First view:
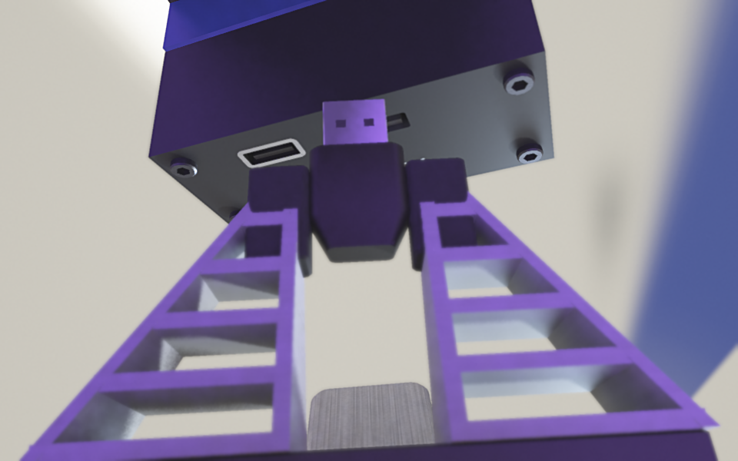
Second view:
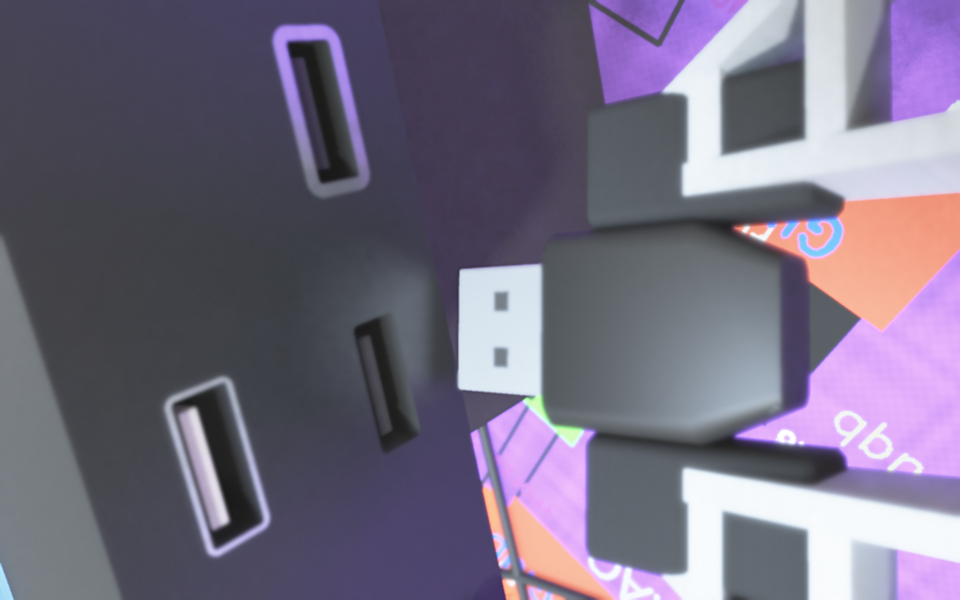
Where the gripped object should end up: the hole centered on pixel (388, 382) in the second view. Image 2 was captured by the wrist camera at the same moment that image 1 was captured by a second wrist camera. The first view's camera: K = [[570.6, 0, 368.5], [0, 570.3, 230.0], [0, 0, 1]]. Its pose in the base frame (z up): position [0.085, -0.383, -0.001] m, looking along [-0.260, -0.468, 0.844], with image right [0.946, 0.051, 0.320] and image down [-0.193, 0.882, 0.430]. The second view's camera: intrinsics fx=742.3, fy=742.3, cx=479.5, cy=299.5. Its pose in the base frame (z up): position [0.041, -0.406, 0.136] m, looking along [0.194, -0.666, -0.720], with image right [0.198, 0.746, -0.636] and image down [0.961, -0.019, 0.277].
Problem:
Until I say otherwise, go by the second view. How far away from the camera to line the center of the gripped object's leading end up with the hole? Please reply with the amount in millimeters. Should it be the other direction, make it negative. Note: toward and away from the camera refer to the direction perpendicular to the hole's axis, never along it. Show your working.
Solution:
The second view: tip at [472, 329], hole at [388, 382]
The first view: tip at [354, 107], hole at [379, 126]
Let g be the gap along the axis, d the offset away from the second view's camera, and s the offset downward in the second view
s ≈ -5.6 mm
In the second view it looks 8.0 mm out along the axis: 0.66 g + 0.75 d + 0.04 s = 8.0
In the first view it looks -4.1 mm out along the axis: 0.79 g - 0.61 d + 0.06 s = -4.1
Solving: g = 2.2 mm, d = 9.0 mm
Answer: -9.0

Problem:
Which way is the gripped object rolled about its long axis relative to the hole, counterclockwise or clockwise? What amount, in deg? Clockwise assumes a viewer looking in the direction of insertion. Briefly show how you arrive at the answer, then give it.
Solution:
Across its tip, its midline runs from [472, 388] to [473, 270]
Matched to the hole, that would run from [484, 384] to [460, 272]
So it's rolled about 18° clockwise
Answer: Clockwise, 18°
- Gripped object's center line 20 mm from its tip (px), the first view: [358, 194]
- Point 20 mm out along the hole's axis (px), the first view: [385, 207]
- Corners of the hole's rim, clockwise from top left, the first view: [347, 126], [404, 111], [411, 126], [355, 140]
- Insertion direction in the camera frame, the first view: [-0.05, -0.88, 0.47]
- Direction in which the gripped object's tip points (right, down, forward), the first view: [-0.05, -0.88, 0.47]
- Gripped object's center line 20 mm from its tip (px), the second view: [648, 330]
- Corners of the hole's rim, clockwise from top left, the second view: [351, 327], [393, 310], [421, 433], [383, 456]
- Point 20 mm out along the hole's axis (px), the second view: [561, 397]
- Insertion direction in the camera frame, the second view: [-0.75, 0.02, 0.67]
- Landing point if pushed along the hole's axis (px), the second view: [456, 328]
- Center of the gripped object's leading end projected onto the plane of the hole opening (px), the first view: [353, 98]
